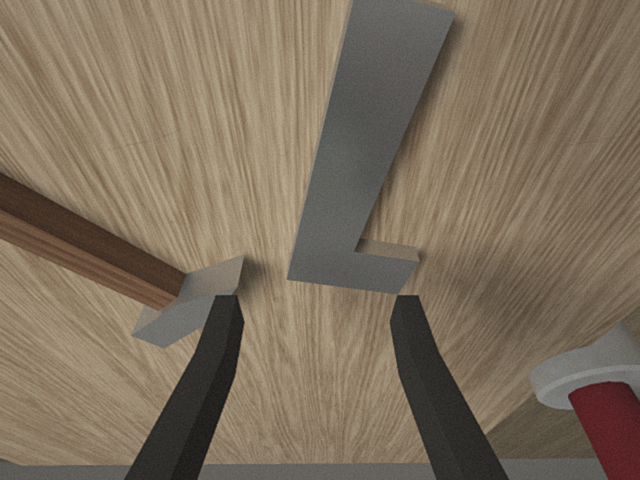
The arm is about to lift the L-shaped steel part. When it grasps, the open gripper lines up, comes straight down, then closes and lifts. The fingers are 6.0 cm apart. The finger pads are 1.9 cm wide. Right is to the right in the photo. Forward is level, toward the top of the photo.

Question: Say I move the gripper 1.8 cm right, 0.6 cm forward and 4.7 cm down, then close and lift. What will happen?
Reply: It's held firmly, and lifts cleanly.
